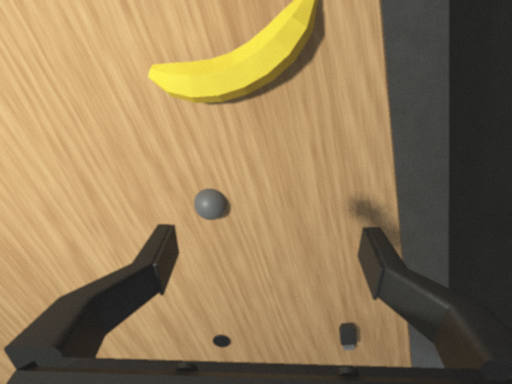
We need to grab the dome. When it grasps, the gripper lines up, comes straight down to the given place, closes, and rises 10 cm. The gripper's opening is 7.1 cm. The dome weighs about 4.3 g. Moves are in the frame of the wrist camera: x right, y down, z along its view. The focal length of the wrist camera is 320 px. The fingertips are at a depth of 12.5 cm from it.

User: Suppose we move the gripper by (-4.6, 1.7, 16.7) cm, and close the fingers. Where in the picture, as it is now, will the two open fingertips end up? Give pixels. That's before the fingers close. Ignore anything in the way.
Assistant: (172, 231) and (249, 232)

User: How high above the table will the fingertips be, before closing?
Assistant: 0.9 cm

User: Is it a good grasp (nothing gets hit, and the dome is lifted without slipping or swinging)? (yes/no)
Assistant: no

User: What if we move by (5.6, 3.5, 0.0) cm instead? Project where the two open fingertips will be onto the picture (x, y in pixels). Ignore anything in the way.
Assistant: (318, 328) and (504, 333)

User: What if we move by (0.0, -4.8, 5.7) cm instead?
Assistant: (201, 139) and (326, 140)

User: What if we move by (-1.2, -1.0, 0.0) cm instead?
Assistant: (148, 214) and (329, 216)
